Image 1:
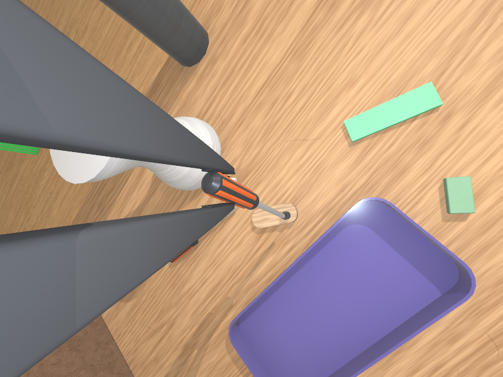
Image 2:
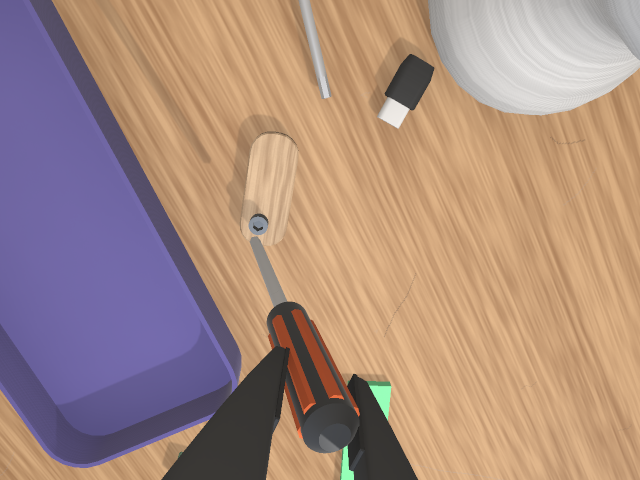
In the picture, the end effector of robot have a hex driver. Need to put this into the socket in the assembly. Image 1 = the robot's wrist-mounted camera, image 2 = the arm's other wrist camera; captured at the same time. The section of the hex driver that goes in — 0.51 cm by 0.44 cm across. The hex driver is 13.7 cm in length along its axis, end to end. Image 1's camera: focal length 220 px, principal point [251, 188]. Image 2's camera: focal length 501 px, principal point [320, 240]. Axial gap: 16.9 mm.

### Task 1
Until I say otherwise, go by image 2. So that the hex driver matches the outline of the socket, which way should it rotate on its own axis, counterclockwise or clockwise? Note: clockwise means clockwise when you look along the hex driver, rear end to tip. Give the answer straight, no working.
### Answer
counterclockwise
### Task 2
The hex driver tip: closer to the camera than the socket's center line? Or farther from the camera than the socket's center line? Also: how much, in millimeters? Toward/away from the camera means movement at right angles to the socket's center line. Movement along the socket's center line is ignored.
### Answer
farther, 2.9 mm
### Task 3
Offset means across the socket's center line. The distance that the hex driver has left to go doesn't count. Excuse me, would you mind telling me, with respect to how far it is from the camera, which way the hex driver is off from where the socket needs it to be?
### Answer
Too far from the camera
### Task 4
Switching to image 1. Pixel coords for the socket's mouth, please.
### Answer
[285, 215]
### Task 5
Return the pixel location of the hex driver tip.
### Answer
[283, 216]
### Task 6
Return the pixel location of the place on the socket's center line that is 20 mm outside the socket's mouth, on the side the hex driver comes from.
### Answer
[280, 216]
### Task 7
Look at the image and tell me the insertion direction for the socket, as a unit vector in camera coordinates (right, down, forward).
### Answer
[0.41, 0.05, 0.91]
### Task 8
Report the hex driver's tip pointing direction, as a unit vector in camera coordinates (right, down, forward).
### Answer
[0.43, 0.25, 0.87]
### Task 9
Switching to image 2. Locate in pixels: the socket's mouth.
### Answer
[258, 226]
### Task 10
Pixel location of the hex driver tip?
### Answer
[254, 240]
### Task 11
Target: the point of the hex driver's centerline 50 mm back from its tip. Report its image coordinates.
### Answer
[271, 282]
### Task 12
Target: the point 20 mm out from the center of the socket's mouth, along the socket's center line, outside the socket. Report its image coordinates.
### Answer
[255, 236]
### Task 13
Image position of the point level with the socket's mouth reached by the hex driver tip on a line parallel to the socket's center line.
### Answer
[257, 231]
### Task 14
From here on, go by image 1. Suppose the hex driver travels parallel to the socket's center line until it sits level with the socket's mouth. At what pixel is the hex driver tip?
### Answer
[287, 215]
